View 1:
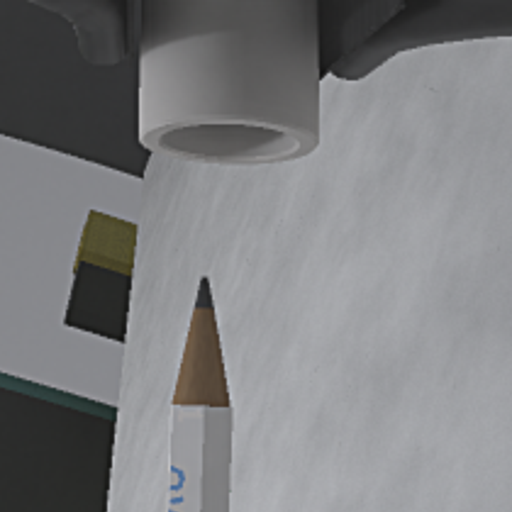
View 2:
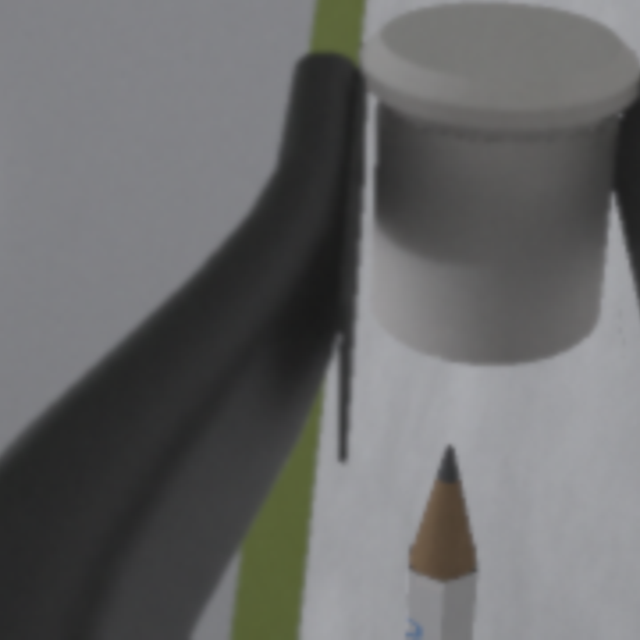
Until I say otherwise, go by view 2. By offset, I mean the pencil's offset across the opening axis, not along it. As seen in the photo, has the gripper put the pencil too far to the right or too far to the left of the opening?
It has put it too far to the left.
